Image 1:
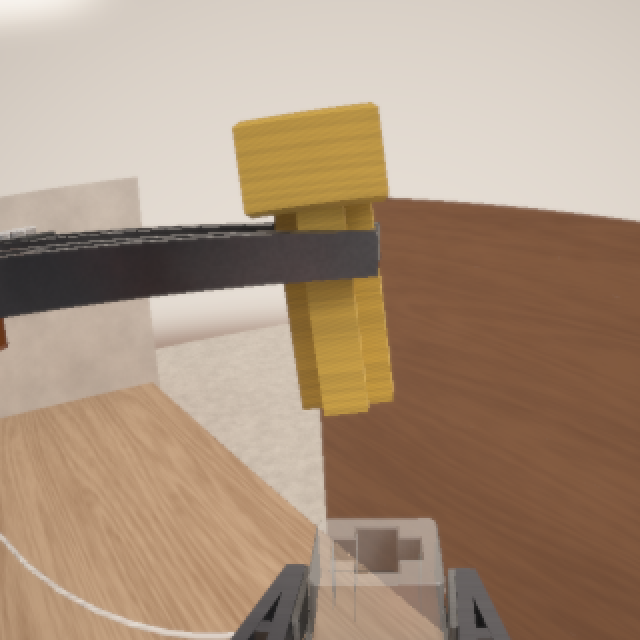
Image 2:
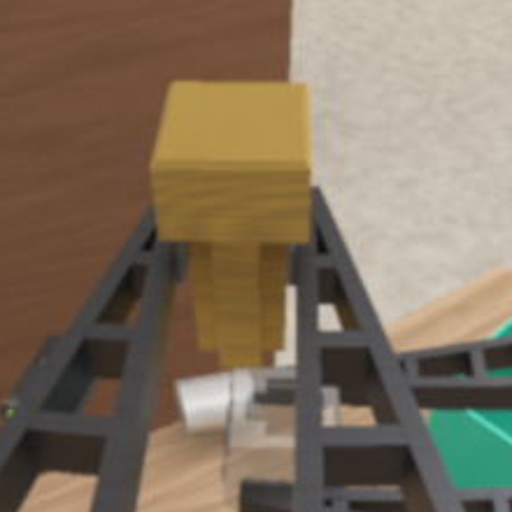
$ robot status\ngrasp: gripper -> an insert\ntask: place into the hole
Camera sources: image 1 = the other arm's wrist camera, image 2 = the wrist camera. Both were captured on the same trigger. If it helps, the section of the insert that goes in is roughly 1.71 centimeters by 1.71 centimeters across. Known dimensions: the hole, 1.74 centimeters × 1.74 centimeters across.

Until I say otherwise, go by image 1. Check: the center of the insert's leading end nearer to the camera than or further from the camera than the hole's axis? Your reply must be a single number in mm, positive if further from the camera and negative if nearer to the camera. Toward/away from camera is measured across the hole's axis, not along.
9.0
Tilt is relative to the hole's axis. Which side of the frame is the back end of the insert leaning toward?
Left
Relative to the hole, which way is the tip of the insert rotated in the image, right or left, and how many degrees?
Right, 6 degrees
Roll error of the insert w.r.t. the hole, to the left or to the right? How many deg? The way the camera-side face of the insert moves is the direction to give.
1 deg left
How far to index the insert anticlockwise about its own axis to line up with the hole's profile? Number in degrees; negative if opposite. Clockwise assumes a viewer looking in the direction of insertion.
1
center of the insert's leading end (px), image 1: (348, 399)
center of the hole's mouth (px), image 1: (376, 548)
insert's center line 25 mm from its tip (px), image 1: (331, 270)
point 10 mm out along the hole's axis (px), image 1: (375, 502)
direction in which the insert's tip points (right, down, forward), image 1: [0.12, 0.92, 0.37]
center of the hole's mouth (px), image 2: (284, 405)
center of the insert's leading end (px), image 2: (243, 335)
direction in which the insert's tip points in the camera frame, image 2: [0.03, 0.86, 0.52]
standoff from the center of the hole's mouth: 27.8 mm
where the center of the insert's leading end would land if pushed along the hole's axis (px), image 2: (244, 421)
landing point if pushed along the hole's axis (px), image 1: (353, 526)
